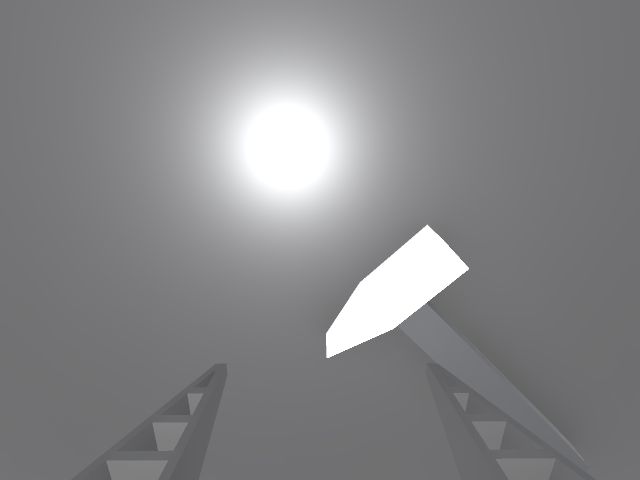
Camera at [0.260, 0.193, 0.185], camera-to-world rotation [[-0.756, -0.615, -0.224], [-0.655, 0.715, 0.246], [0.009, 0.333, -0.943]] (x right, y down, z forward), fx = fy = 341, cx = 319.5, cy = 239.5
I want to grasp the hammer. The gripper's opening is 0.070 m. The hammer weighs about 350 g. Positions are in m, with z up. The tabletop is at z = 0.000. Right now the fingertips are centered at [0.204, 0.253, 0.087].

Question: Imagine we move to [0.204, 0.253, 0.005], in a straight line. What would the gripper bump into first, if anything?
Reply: The hammer
